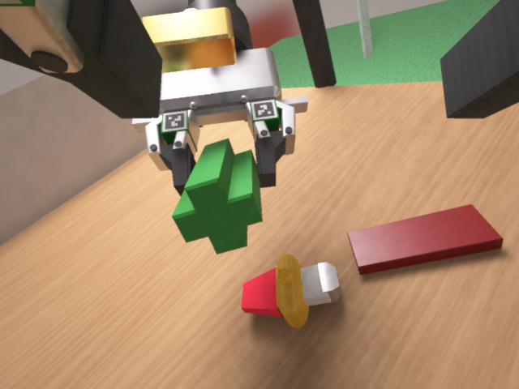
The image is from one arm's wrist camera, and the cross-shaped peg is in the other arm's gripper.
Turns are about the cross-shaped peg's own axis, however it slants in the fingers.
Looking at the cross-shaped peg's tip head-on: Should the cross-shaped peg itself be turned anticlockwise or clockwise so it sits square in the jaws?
clockwise
